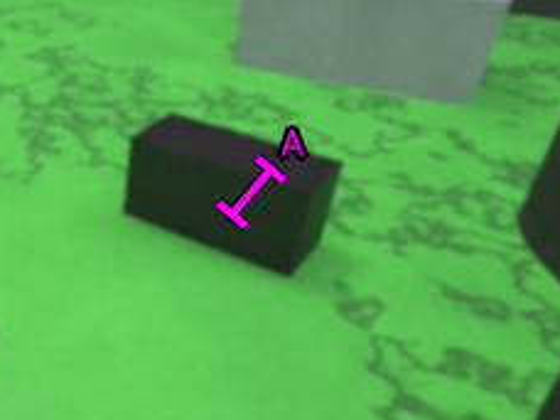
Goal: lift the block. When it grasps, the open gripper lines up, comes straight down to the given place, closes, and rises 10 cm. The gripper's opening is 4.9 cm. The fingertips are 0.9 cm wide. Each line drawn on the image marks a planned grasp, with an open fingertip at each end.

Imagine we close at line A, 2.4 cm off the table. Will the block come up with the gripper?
Yes
